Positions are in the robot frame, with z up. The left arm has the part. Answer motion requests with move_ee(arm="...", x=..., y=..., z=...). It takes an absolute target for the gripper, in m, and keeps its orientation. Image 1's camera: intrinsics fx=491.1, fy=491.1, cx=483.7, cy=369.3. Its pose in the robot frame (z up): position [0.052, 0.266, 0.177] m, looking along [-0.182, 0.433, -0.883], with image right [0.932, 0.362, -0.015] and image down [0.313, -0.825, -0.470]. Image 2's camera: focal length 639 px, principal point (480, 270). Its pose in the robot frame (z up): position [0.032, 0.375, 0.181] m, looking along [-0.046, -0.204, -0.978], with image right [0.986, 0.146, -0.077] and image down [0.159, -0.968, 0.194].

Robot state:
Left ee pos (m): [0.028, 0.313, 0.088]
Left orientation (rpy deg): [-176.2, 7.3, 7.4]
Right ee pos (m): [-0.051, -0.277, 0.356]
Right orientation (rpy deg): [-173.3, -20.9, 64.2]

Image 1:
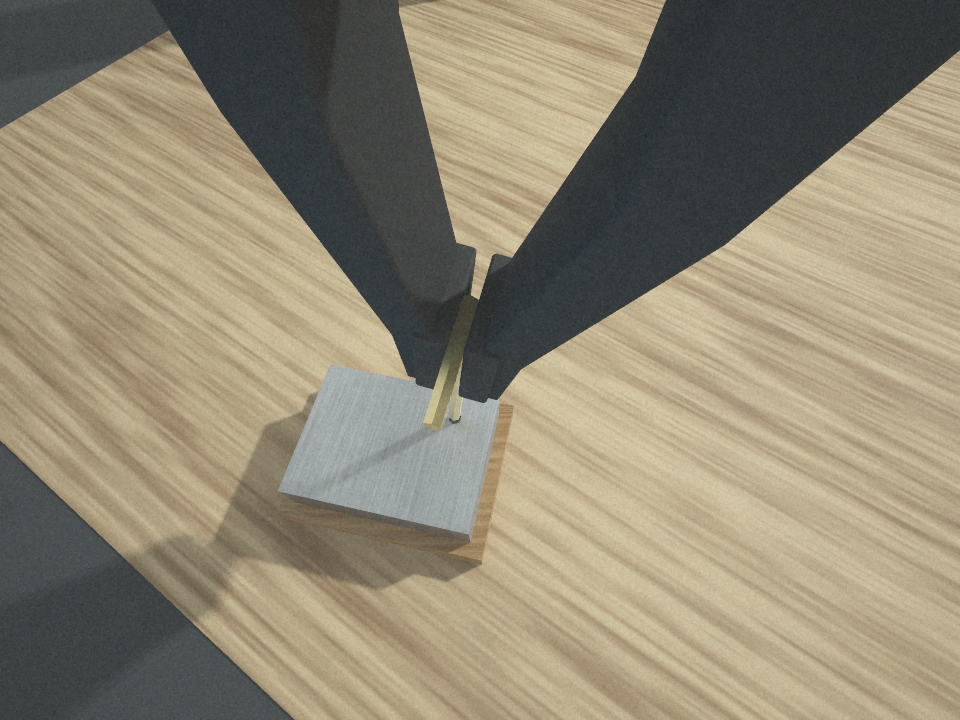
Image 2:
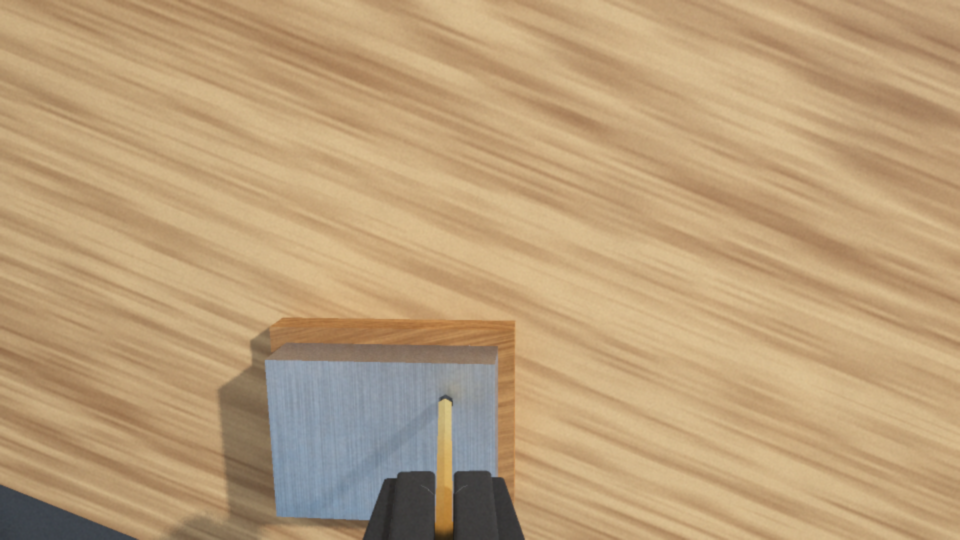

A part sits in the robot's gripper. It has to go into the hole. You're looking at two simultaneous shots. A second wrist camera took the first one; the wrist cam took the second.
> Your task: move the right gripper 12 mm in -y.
move_ee(arm="right", x=-0.051, y=-0.289, z=0.356)

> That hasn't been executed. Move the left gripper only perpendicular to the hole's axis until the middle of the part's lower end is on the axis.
move_ee(arm="left", x=0.028, y=0.313, z=0.088)
